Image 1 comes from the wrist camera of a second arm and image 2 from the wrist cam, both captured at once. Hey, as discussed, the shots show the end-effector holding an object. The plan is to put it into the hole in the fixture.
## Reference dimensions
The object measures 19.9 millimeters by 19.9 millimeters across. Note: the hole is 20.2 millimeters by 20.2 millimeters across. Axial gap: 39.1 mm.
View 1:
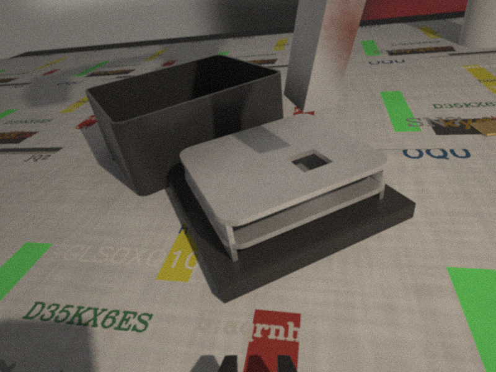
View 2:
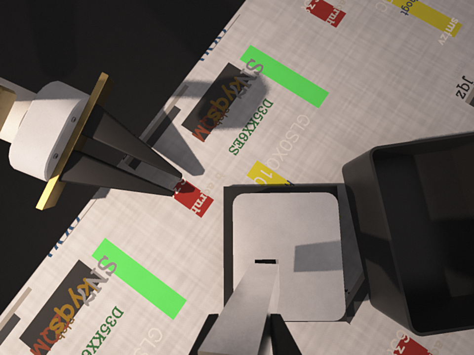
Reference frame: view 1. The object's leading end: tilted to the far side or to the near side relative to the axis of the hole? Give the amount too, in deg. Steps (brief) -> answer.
Leading end at (309, 100)
30 mm back along its center line: (322, 41)
If it were straight, that would be at (308, 39)
The difference has a component of 1.4 px to the near side
At about 0.47 px/mm, that's 1.4 / 0.47 = 3.0 mm
Its rear end leans asin(3.0 / 30) = 6° that way, so its leading end points to the far side
=> far side, 6°

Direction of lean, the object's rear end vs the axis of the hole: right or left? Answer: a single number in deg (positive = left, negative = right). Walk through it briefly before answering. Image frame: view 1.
Leading end at (309, 100)
30 mm back along its center line: (322, 41)
If it were straight, that would be at (308, 39)
The difference has a component of 13.9 px right
At about 2.18 px/mm, that's 13.9 / 2.18 = 6.4 mm
Its rear end leans asin(6.4 / 30) = 12° that way, so its leading end points left
=> -12

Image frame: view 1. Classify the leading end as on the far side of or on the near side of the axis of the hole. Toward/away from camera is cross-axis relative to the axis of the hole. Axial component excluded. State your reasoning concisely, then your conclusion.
Leading end at (309, 100), hole at (309, 159)
Gap along the axis ≈ 39.1 mm
Pushed straight in, it lands at (309, 164)
Its miss has a component of 4.6 px to the near side
Scale that way ≈ 0.86 px/mm
Offset = 4.6 / 0.86 = 5.3 mm
=> near side

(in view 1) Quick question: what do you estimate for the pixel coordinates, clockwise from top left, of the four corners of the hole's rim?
(286, 158), (314, 148), (333, 161), (304, 172)

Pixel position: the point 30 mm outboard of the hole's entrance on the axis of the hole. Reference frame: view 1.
(308, 113)

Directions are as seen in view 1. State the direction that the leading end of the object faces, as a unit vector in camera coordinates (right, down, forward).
[-0.08, 0.74, 0.66]

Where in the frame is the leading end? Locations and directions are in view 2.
(265, 277)

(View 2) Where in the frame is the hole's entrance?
(266, 271)

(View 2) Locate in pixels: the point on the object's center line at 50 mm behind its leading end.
(254, 309)

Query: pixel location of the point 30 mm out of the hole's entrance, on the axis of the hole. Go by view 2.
(270, 279)

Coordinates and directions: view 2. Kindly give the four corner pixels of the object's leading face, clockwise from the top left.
(250, 263), (278, 264), (279, 292), (251, 291)

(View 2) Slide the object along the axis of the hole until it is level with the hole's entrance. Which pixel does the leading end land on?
(261, 268)

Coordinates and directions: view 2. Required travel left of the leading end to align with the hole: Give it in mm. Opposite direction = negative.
-4.6

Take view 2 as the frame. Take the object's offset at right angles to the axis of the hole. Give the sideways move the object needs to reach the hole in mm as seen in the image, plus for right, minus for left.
+4.6 mm
